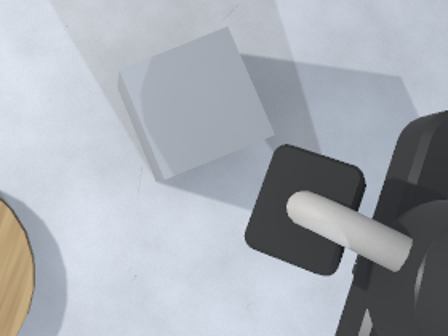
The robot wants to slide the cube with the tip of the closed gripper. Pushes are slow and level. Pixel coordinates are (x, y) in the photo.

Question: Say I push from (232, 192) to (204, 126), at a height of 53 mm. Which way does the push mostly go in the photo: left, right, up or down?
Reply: up

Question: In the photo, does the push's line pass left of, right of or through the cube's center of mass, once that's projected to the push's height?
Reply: Through it

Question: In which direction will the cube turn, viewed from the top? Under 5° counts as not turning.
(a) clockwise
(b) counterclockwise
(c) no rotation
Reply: c
